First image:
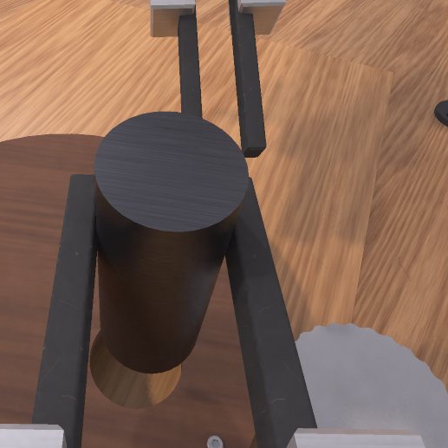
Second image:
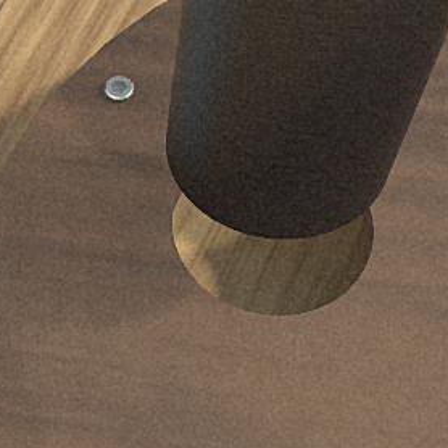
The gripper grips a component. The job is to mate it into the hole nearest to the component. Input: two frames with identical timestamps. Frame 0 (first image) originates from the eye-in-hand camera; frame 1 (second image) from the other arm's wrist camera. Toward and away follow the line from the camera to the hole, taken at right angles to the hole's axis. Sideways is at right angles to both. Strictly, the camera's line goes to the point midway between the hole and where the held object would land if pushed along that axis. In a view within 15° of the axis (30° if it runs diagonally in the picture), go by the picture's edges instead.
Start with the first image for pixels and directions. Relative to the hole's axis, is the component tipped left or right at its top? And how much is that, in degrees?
right, 1°
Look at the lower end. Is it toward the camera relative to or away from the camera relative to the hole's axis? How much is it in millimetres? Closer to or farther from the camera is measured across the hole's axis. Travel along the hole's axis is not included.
away, 1 mm
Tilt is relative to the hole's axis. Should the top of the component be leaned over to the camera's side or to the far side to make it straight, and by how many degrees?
To the far side, 5 degrees.
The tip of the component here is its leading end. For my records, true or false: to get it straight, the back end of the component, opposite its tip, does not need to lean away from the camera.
False
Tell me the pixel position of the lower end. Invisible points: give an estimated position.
[149, 320]
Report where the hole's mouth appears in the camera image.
[135, 357]
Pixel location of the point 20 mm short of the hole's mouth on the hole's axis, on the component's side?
[137, 326]
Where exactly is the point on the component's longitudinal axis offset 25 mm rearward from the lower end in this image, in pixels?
[155, 279]
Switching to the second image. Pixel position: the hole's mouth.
[272, 224]
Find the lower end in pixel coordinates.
[277, 146]
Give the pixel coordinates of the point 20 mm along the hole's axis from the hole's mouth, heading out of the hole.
[300, 149]
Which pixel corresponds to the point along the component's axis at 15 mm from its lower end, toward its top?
[298, 65]
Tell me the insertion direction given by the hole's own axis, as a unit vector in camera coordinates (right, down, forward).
[0.04, 0.35, 0.93]
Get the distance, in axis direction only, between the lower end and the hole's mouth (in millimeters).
22 mm
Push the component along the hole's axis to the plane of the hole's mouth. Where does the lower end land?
[249, 230]
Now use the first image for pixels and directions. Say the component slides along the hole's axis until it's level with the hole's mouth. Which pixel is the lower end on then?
[146, 355]
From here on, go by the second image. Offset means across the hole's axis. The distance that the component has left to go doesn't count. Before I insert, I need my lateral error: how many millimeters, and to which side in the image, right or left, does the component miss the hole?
3 mm, left
